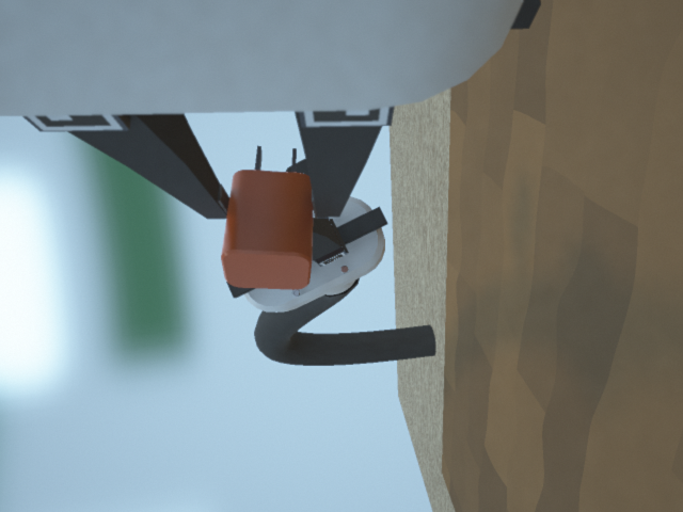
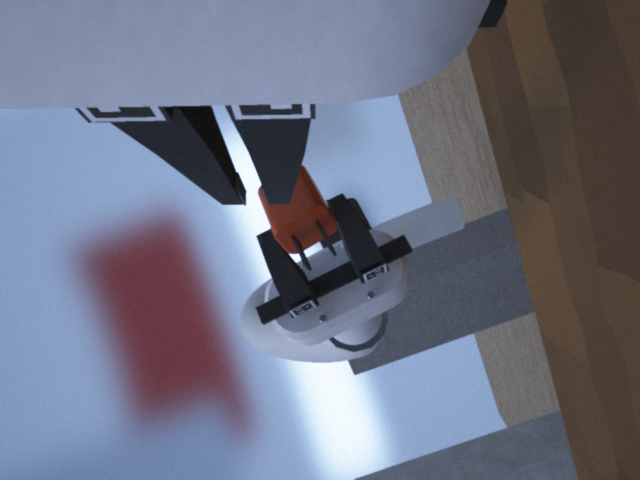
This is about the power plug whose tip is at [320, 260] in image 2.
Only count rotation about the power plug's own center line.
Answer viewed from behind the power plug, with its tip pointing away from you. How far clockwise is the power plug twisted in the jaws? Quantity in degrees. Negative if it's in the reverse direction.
+7
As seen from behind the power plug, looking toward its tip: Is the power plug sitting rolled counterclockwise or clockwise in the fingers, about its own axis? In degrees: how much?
clockwise, 7°
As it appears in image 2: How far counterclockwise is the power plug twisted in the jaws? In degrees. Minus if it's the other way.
+7
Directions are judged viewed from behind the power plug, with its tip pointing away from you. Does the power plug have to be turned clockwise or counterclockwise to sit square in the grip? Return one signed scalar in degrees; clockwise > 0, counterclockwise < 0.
-7
